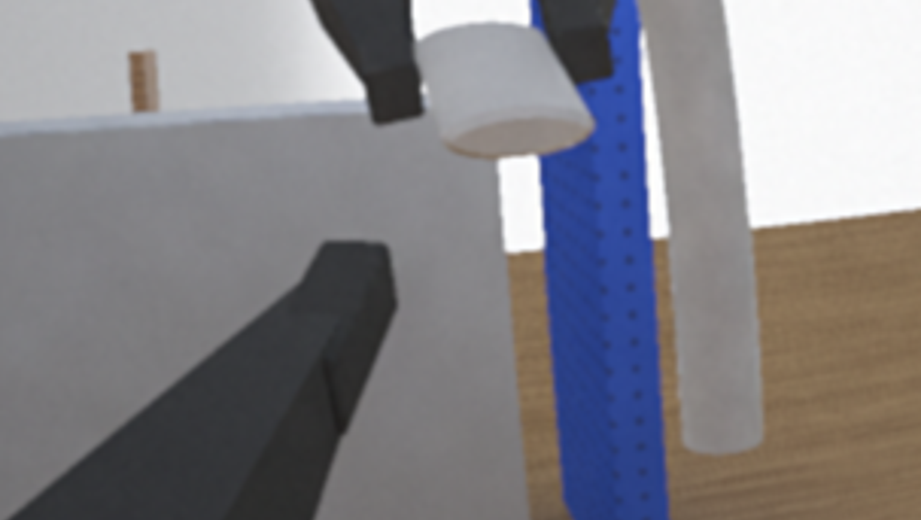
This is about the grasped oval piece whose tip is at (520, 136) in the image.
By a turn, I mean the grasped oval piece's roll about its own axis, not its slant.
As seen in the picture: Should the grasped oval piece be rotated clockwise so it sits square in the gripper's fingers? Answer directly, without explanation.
no
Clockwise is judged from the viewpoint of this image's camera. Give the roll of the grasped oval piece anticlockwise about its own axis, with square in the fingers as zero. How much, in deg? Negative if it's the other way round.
-10
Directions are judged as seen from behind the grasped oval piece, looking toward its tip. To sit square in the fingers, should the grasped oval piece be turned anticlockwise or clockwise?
clockwise
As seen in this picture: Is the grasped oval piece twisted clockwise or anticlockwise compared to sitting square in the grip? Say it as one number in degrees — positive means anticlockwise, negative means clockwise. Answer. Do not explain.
-10
